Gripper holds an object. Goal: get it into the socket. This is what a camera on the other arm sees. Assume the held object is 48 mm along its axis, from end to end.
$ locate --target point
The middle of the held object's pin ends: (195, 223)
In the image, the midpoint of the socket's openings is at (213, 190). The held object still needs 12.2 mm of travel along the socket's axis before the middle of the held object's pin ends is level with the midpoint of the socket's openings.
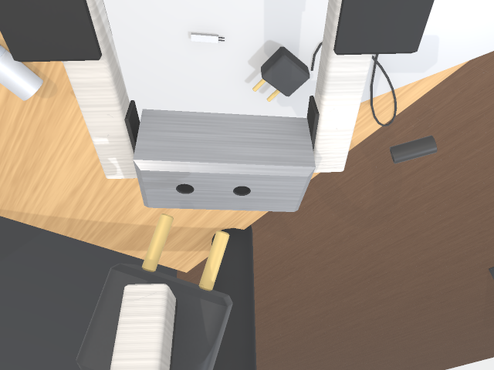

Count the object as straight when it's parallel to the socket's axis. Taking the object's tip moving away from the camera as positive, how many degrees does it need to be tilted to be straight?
24°
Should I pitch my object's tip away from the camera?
Yes.
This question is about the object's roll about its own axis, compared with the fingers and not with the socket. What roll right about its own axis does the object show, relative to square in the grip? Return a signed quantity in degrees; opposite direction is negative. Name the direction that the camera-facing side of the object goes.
4
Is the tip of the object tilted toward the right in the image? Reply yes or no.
yes
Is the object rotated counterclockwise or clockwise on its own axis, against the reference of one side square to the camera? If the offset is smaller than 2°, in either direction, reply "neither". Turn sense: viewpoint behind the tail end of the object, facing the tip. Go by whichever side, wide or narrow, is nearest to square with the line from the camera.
counterclockwise
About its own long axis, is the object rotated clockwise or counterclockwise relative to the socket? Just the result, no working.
counterclockwise
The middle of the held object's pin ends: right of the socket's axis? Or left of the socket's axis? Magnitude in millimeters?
5.5 mm left
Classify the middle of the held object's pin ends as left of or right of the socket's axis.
left
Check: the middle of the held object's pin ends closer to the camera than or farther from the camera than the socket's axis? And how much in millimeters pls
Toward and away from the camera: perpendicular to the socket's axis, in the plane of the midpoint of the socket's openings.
1.3 mm farther
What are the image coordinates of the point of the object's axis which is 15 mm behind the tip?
(179, 269)
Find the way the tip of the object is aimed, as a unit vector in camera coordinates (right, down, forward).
[0.29, -0.93, 0.21]
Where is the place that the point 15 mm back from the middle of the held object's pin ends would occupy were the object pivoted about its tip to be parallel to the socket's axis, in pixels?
(192, 268)
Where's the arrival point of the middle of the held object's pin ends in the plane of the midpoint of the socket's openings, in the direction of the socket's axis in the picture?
(197, 191)
